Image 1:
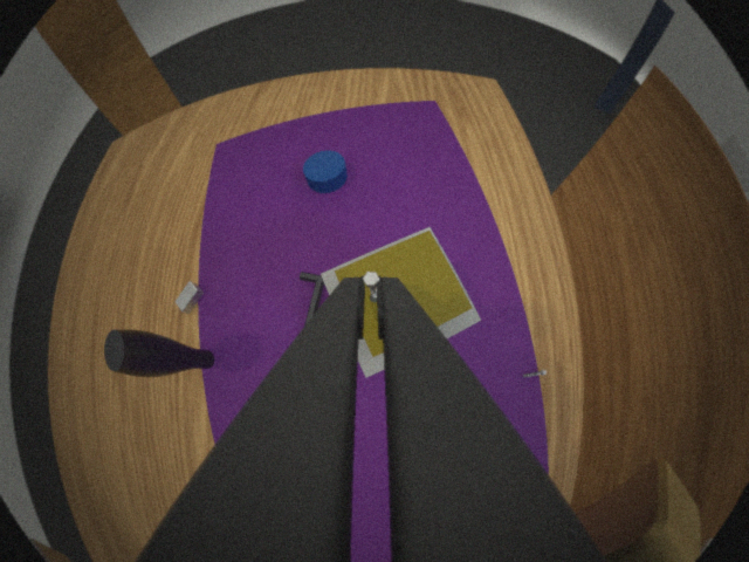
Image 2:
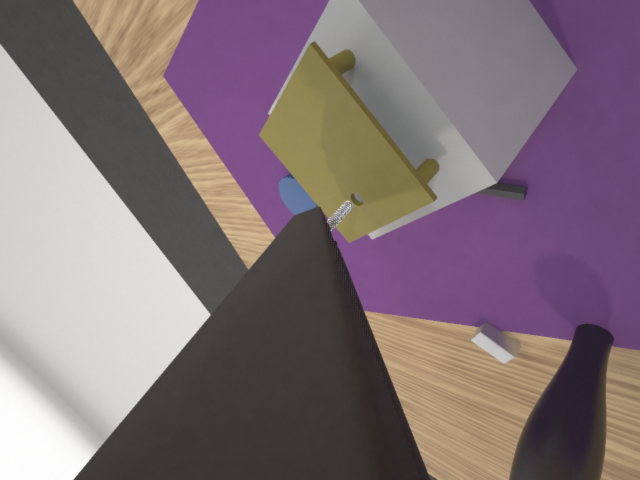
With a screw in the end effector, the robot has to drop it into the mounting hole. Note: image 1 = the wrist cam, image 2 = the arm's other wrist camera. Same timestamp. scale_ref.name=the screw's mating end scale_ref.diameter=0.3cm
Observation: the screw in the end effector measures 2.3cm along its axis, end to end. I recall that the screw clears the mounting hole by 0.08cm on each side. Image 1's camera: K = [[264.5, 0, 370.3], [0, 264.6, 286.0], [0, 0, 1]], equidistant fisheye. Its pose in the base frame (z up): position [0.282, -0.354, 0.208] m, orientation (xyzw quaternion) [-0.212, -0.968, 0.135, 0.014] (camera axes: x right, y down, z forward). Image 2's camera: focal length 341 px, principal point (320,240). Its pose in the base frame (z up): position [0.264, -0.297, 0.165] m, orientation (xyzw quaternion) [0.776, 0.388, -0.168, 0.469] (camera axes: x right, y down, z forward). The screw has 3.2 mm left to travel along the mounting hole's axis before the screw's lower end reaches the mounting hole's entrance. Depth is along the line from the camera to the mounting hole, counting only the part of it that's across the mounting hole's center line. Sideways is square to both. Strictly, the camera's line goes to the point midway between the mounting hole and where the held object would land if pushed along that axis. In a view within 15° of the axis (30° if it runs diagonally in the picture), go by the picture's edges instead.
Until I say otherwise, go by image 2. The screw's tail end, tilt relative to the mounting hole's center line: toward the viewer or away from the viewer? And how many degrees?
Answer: away, 1°

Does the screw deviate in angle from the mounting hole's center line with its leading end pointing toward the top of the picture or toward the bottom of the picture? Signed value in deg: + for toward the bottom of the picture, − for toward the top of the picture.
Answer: -2

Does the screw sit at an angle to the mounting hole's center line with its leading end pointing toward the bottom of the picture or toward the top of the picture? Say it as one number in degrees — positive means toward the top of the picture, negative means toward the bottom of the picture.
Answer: 2

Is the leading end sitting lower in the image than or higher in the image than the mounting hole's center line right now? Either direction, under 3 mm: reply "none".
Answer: none

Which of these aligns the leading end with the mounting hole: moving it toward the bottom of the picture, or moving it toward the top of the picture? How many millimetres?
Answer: down, 0.4 mm
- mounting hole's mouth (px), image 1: (374,297)
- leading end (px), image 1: (375,295)
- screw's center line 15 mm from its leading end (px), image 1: (372,285)
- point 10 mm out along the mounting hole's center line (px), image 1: (374,291)
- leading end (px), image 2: (349,204)
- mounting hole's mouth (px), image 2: (356,199)
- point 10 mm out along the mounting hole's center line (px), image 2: (336,218)
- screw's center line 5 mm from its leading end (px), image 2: (339,214)
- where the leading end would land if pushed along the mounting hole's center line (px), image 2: (355,198)
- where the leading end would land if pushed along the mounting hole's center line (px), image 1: (375,296)
